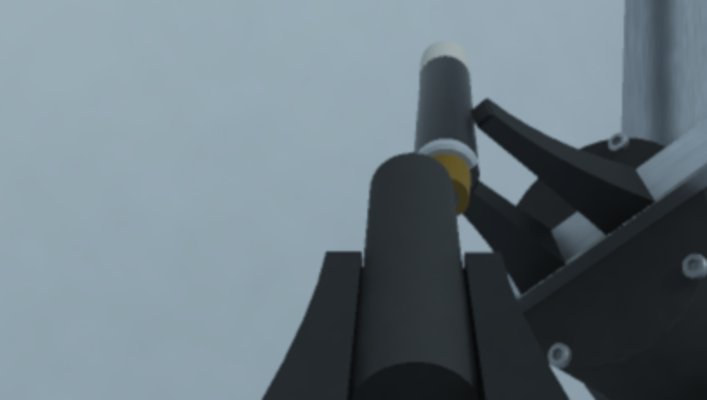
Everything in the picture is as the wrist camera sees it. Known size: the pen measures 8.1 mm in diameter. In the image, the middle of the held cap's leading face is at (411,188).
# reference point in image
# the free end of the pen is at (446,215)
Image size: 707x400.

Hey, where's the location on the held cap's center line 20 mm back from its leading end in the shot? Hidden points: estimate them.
(412,274)
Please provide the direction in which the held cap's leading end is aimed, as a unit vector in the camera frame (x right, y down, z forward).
[-0.01, -0.38, 0.93]
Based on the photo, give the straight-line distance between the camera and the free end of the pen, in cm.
11.0 cm
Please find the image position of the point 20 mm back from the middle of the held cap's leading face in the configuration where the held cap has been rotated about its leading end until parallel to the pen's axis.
(404,271)
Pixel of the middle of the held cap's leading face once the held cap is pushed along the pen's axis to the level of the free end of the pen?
(412,177)
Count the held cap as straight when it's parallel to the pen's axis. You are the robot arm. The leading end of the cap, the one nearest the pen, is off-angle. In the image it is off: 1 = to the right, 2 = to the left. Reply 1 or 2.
2
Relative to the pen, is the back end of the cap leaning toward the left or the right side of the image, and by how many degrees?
Toward the right side, 3 degrees
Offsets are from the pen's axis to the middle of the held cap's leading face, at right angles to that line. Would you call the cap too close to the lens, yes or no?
Yes
